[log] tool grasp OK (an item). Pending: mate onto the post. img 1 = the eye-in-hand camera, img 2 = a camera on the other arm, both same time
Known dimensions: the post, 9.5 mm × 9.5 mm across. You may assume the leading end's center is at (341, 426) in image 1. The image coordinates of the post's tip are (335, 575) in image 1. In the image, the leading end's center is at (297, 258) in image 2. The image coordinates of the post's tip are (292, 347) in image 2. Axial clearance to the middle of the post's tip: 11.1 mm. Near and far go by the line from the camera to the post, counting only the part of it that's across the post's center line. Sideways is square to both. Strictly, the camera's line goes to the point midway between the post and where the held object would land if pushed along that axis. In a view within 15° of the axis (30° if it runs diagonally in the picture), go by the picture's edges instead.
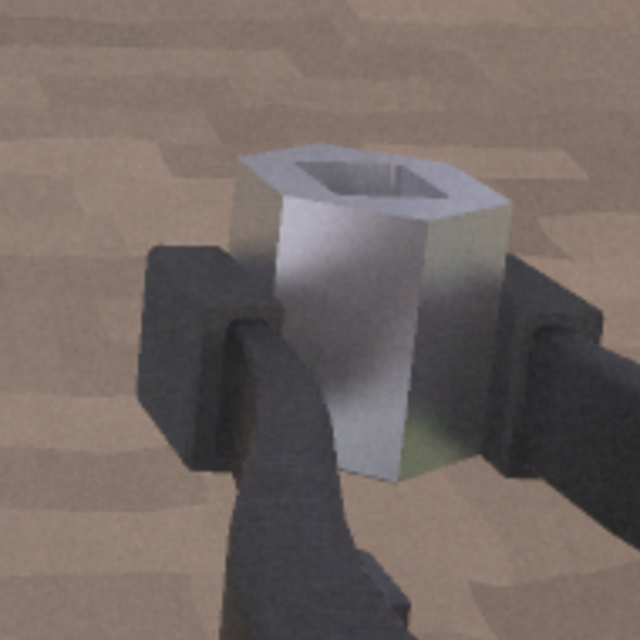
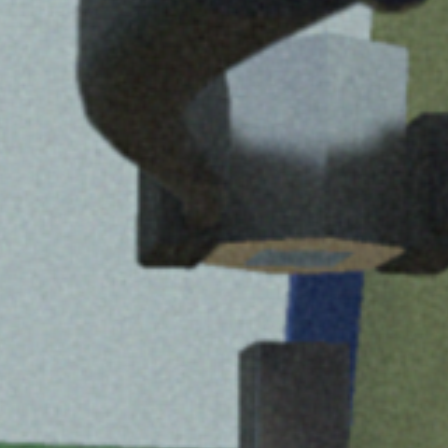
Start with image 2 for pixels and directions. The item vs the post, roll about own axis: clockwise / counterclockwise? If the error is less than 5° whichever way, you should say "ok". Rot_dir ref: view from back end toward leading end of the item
ok
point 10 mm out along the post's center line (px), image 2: (293, 258)
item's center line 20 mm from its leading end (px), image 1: (366, 211)
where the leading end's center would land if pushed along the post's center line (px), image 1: (330, 543)
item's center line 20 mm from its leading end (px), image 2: (300, 88)
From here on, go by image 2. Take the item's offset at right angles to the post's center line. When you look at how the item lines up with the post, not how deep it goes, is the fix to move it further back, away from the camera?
No
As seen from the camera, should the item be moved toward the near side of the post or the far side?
near
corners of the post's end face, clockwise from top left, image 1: (261, 546), (367, 549), (414, 605), (300, 601)
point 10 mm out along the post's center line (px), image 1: (346, 466)
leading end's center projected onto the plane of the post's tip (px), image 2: (296, 355)
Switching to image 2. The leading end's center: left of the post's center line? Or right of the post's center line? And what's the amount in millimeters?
0 mm
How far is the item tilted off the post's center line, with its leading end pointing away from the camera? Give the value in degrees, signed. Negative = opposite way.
1
